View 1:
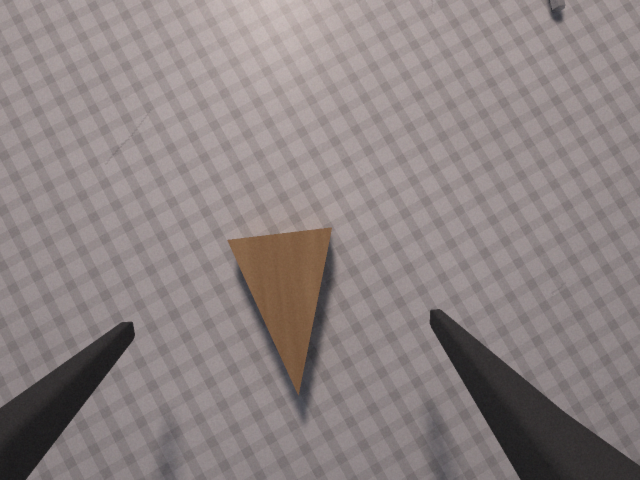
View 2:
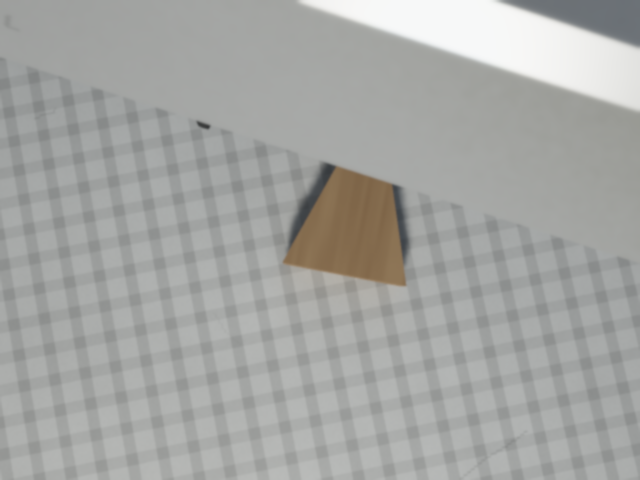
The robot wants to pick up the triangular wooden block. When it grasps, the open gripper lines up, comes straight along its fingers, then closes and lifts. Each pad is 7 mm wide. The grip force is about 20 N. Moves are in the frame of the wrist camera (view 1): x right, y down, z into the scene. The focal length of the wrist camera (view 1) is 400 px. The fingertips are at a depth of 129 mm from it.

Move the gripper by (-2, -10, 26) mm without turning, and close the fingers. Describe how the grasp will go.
It's held firmly, and lifts cleanly.

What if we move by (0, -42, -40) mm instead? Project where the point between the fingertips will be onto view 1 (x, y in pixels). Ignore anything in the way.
(266, 168)

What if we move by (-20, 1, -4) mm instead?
(217, 328)
